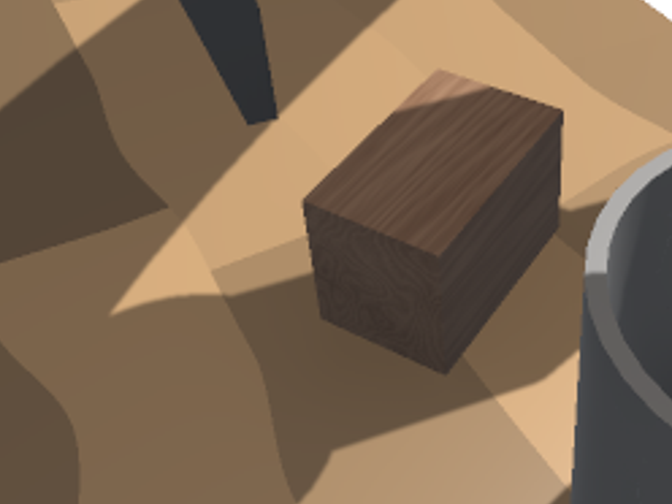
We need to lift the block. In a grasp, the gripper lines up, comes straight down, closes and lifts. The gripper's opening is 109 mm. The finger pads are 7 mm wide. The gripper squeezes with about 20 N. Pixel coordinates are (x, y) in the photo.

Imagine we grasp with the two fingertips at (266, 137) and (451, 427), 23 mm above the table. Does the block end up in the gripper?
No.
